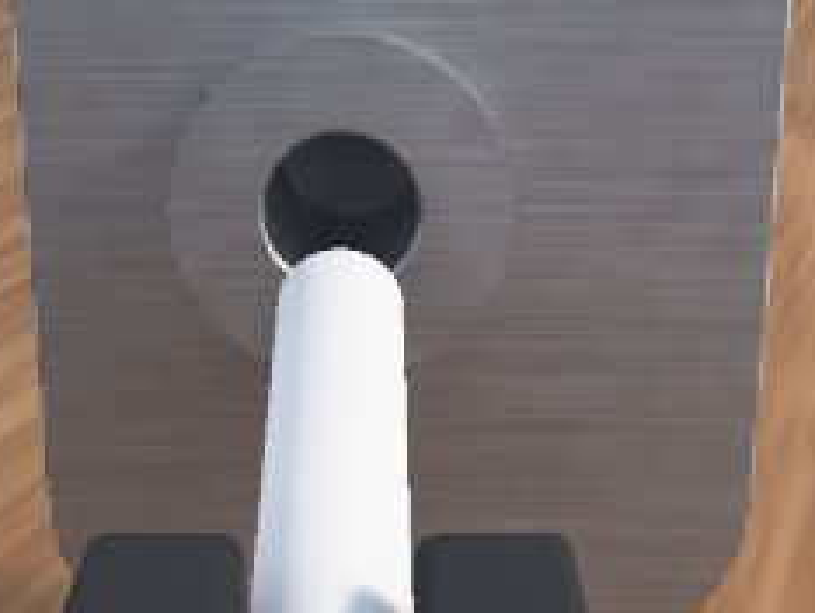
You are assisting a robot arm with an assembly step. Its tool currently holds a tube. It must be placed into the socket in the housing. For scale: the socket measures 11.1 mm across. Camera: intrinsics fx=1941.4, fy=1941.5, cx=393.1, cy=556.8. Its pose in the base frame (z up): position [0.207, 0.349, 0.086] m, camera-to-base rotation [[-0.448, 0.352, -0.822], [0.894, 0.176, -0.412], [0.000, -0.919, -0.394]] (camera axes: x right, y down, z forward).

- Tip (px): [340, 306]

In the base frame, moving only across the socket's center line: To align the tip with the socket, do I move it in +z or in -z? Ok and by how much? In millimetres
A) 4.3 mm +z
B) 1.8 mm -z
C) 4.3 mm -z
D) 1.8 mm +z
A

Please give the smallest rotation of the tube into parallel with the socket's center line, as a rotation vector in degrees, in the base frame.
[4, -9, -1]

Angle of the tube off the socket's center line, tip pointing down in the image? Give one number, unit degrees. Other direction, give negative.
-10

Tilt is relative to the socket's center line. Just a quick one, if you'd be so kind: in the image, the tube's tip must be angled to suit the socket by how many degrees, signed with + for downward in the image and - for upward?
+10°
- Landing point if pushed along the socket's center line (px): [343, 272]

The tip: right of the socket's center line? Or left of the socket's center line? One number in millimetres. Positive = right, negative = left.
0.1

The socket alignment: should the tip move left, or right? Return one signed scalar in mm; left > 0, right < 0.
0.1
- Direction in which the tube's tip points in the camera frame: [-0.01, -0.55, 0.84]
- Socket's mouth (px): [341, 213]
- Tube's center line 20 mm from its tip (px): [335, 456]

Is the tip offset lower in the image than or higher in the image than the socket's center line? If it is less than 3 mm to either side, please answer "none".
Lower

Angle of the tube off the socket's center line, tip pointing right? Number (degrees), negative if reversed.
-1
